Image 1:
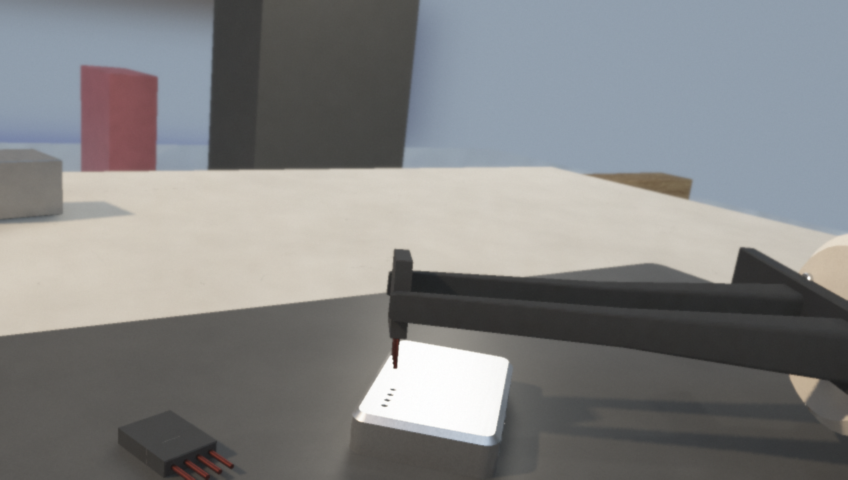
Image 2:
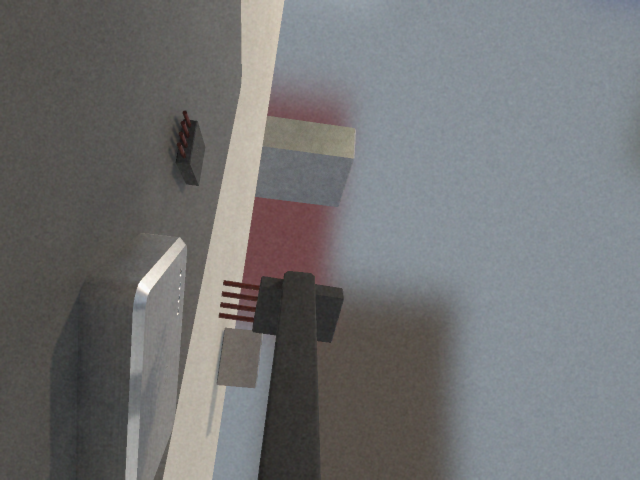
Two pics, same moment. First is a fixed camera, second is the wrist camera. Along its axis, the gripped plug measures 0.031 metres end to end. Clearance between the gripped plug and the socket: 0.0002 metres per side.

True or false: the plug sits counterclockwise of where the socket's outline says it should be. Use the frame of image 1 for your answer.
True.
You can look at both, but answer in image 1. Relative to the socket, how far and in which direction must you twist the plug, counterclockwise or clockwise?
Twist it 14.9° clockwise.
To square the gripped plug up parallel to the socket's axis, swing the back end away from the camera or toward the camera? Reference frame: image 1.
toward
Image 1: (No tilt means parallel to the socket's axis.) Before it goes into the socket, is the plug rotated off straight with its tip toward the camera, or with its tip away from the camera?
It's rotated with its tip toward the camera.
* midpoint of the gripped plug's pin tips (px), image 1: [394, 361]
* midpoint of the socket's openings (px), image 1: [388, 397]
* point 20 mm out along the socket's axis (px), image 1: [395, 330]
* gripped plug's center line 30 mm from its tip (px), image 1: [403, 256]
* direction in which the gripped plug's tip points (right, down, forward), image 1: [-0.09, 0.98, 0.18]
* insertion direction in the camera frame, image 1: [-0.11, 0.96, 0.24]
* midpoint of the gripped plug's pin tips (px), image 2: [220, 299]
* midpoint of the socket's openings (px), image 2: [179, 291]
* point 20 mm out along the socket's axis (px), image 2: [258, 300]
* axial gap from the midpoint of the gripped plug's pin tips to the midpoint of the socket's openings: 10.5 mm
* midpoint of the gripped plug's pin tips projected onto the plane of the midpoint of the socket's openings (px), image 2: [179, 294]
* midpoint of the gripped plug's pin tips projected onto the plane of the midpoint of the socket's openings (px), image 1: [390, 396]
